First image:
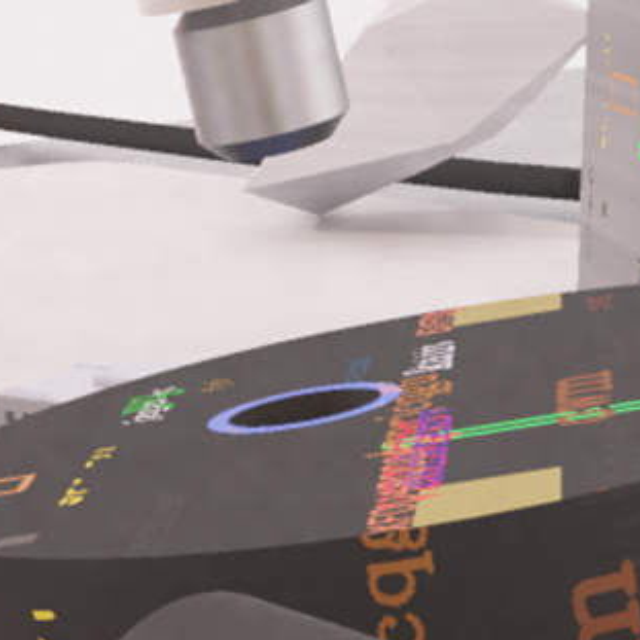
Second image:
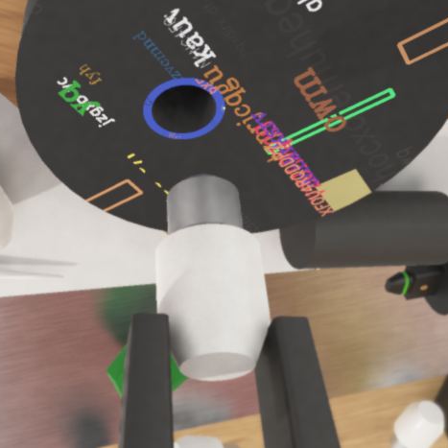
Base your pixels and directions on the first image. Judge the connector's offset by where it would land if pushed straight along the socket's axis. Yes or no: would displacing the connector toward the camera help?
No
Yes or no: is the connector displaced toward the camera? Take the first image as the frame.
Yes
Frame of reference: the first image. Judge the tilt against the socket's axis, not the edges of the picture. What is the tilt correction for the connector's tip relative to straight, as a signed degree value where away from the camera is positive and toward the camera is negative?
-3°
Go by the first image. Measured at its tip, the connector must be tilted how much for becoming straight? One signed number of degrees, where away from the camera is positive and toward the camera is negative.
-3°
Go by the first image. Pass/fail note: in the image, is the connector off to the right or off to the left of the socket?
Off to the right
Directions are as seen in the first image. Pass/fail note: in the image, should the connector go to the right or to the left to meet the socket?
To the left
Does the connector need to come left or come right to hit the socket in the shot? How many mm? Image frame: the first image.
Left, 1.9 mm
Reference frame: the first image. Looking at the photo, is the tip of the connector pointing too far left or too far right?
It's pointing too far right.
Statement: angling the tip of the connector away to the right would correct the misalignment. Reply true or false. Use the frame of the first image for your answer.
false
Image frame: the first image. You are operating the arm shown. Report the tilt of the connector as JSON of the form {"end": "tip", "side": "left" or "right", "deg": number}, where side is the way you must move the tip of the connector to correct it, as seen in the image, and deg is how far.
{"end": "tip", "side": "left", "deg": 3}
